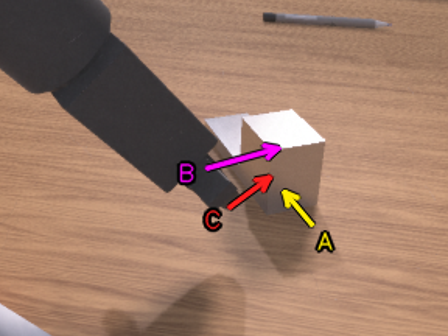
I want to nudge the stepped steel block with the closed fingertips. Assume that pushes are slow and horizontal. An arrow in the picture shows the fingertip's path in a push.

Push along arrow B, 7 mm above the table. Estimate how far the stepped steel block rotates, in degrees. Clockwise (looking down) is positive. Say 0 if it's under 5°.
42
